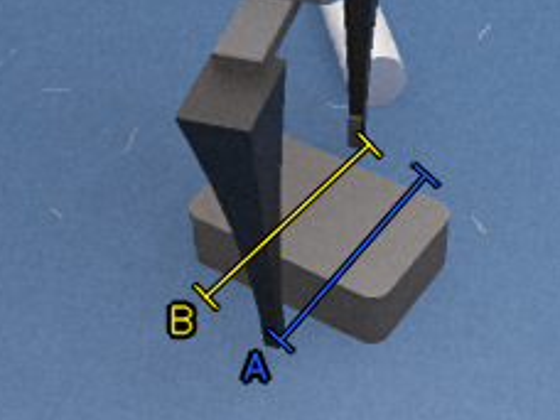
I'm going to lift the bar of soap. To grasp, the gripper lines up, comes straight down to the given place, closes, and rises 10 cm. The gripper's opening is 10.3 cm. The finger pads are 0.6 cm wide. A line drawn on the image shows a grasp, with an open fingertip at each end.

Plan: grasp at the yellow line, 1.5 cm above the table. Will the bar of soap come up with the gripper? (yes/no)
yes
